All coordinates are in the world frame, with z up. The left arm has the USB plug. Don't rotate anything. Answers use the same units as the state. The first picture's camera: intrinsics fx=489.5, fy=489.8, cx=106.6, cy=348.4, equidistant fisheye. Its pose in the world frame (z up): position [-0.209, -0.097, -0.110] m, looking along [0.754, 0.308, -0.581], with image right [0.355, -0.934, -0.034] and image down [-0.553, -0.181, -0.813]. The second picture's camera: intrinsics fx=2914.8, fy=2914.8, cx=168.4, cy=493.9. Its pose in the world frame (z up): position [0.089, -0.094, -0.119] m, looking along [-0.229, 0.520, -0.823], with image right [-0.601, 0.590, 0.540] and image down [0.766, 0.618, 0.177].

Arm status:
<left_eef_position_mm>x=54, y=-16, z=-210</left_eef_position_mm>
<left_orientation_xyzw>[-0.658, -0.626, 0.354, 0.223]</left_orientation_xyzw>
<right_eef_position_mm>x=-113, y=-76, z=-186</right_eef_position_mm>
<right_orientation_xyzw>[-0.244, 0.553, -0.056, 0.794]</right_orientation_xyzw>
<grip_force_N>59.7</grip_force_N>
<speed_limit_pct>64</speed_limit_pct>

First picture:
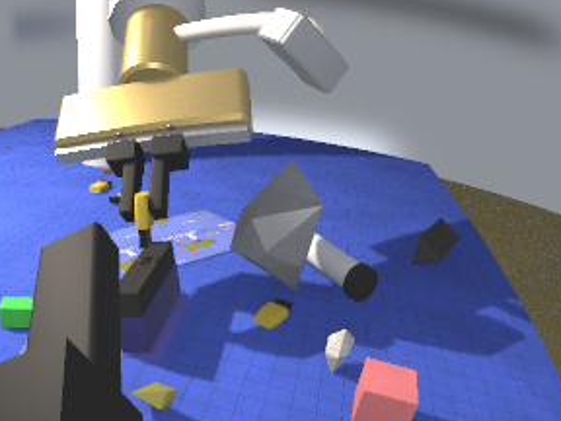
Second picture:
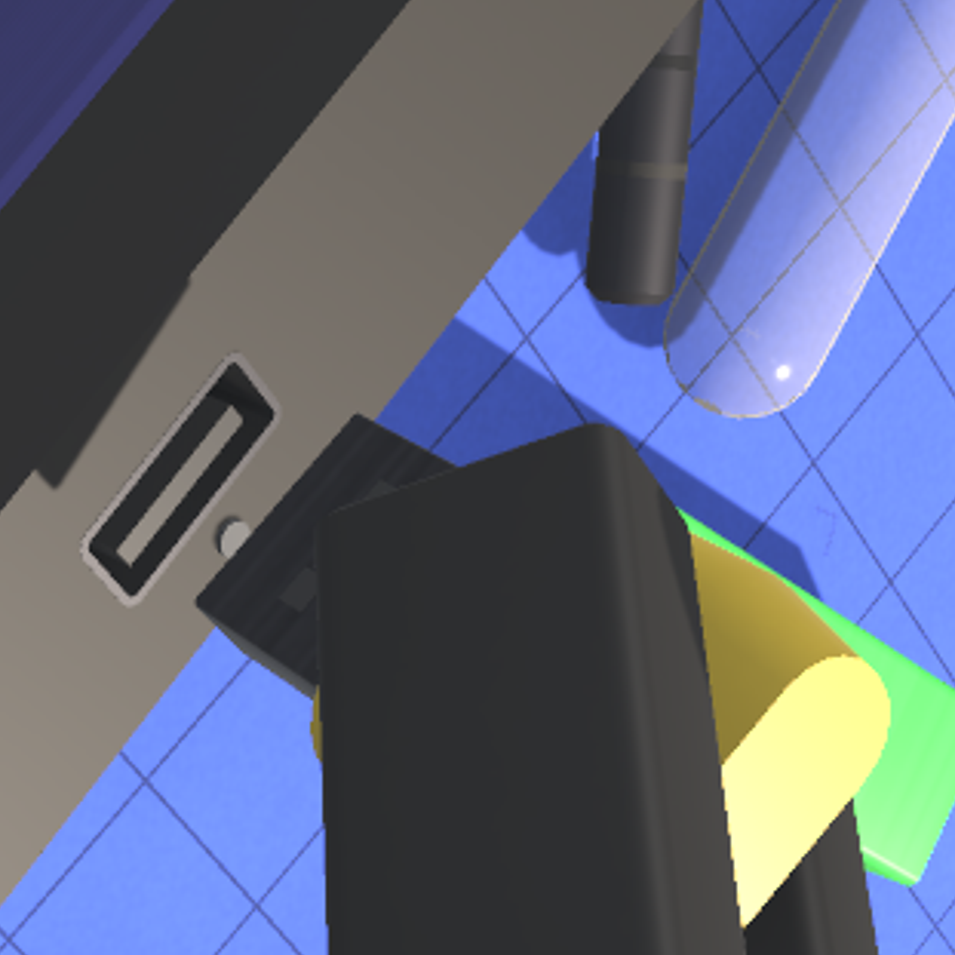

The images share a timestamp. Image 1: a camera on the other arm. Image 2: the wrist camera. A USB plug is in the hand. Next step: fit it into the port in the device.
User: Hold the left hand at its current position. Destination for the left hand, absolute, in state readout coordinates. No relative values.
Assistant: x=54, y=-16, z=-210
